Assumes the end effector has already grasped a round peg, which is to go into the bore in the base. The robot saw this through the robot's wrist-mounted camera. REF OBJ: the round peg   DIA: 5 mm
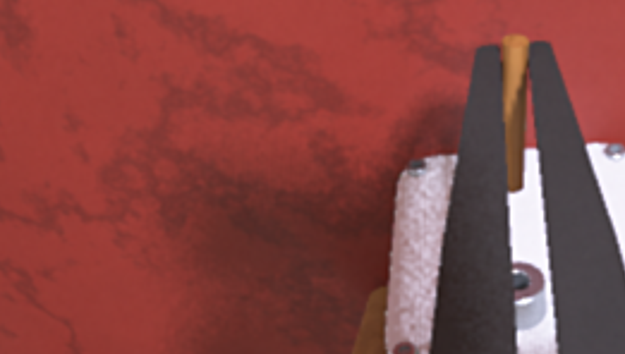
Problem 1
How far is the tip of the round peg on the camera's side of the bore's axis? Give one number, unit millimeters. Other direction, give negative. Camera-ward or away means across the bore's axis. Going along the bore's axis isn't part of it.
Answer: -0.7
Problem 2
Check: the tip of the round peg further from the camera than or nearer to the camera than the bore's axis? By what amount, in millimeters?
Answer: 0.7 mm further
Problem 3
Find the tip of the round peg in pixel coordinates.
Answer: (512,185)
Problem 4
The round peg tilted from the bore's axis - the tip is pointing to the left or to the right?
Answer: left
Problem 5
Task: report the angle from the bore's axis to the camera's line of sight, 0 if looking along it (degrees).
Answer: 38
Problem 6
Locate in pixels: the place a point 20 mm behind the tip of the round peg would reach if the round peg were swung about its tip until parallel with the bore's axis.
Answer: (506,114)
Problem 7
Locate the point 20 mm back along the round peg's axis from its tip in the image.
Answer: (514,107)
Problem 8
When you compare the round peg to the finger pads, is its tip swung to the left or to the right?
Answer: left
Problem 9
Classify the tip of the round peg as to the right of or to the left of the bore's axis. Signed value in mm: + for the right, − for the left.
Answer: 0.8
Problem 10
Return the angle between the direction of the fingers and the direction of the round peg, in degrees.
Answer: 96
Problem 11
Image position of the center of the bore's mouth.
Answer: (518,280)
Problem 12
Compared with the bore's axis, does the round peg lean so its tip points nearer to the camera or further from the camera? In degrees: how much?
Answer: 6° nearer
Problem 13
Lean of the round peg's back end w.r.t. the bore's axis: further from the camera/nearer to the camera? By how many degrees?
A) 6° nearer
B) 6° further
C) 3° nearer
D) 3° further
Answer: B
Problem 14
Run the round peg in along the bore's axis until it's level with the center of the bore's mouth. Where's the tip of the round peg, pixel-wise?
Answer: (521,278)
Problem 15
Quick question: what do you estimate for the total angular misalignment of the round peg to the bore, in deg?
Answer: 8
